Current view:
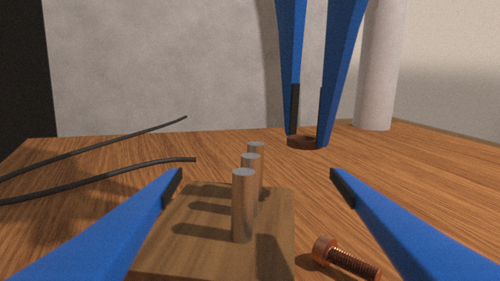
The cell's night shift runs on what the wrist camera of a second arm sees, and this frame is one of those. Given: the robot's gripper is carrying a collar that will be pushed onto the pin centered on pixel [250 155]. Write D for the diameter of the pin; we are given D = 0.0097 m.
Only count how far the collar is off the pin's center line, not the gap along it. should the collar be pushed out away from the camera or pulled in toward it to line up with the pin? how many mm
pulled in toward the camera, 20.9 mm
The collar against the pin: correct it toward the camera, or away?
toward the camera
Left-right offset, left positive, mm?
-27.3 mm
